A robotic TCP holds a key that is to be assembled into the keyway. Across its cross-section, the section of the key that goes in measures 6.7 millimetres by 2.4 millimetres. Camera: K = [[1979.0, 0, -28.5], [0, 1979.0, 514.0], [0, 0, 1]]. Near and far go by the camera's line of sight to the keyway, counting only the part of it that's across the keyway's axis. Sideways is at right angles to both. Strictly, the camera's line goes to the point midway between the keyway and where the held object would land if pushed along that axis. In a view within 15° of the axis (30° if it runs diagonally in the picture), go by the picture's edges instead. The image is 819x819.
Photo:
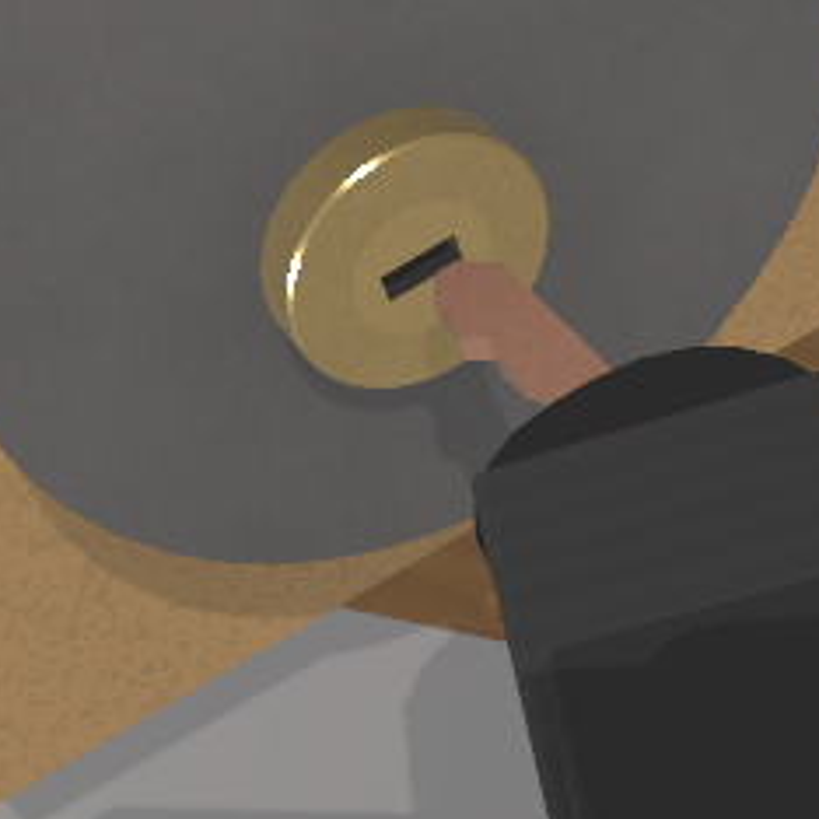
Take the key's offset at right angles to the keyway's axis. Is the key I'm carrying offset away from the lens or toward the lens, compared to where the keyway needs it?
It's offset toward the lens.
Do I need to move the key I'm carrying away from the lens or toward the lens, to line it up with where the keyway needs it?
I need to move it away from the lens.
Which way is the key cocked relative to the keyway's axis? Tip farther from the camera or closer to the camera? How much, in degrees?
0 degrees
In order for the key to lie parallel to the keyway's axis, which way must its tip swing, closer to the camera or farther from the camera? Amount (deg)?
0 degrees
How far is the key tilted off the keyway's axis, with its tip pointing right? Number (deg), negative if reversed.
0
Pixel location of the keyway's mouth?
(421, 268)
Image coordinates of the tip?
(450, 278)
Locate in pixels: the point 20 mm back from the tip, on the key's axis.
(583, 412)
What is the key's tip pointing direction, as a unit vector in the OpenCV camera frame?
[-0.29, -0.57, 0.77]
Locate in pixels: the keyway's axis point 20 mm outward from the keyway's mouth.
(544, 393)
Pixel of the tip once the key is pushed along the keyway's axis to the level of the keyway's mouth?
(405, 232)
